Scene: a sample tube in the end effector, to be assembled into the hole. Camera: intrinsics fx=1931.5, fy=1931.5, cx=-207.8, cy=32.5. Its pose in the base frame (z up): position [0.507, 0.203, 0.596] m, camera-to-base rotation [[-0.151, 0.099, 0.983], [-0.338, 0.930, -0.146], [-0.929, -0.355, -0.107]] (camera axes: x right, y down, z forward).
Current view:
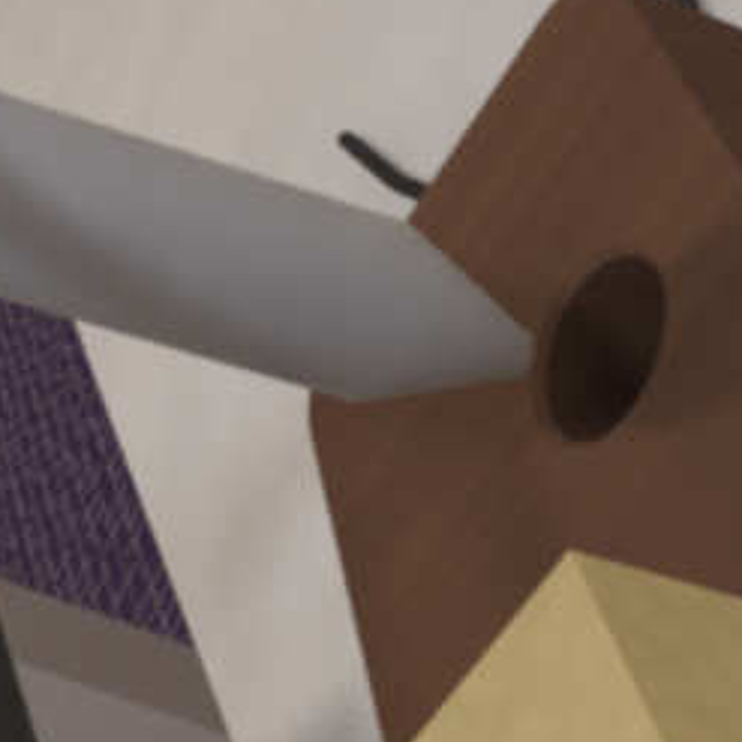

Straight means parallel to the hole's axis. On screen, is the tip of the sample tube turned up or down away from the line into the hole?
up

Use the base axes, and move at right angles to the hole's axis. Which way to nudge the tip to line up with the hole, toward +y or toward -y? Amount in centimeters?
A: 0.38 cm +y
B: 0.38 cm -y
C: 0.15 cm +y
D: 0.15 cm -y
B

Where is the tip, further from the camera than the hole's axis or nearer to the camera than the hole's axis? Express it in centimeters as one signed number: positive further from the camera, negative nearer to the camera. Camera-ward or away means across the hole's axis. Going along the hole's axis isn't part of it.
-0.44

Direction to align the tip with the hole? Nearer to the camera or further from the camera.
Further

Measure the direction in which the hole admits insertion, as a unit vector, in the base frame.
[0.00, 0.00, -1.00]

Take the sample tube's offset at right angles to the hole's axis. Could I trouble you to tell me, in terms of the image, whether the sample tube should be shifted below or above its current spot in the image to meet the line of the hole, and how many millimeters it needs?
Above, 3.2 mm

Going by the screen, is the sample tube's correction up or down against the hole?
The correction is up on the screen.

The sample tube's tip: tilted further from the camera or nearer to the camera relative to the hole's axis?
Further

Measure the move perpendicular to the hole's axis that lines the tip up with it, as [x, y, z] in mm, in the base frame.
[3.9, -3.8, 0.0]

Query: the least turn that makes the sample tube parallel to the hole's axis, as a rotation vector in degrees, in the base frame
[4, 5, 0]
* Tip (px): (518, 354)
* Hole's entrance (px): (595, 344)
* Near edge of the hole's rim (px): (648, 363)
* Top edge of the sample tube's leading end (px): (525, 332)
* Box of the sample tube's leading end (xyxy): [504, 331, 533, 376]
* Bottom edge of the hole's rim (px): (561, 436)
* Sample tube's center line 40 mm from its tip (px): (95, 224)
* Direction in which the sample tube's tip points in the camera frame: [0.93, 0.30, 0.20]
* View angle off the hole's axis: 60°
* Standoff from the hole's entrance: 0.87 cm
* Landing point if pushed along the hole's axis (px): (608, 388)
